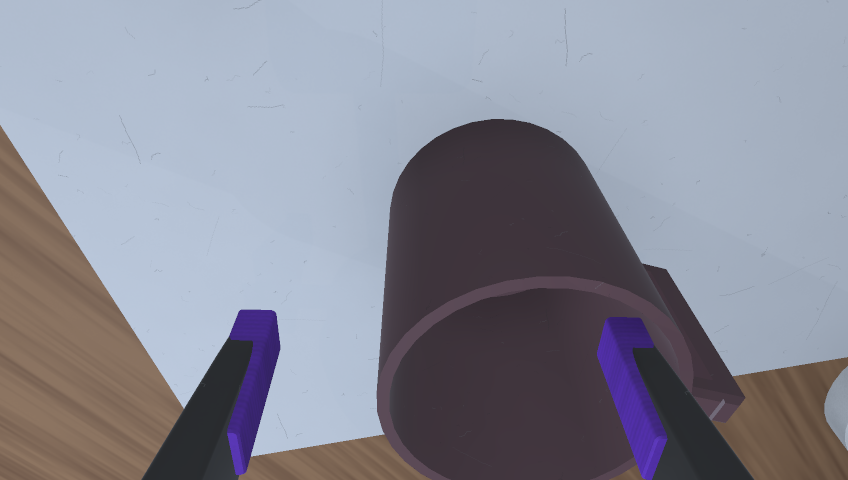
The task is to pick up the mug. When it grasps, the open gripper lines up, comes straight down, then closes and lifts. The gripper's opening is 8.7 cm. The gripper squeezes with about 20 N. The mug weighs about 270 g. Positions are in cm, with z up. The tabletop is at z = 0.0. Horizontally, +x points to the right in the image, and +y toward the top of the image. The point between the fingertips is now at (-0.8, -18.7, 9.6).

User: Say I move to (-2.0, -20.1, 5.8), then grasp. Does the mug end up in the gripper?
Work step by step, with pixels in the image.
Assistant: Open fingertips: (271, 286) and (530, 292)
Their height above the table: 5.8 cm
Way in: clear.
The fingers overlap it by 4.5 cm from their tips.
Width at the pads: 0.4 cm
Once gripped, the pads press on it head-on.
Weight: about 270 g
Center of mass: (521, 281), 4.7 cm horizontally from the middle of where it's gripped
The pads can hold that.
Answer: Yes
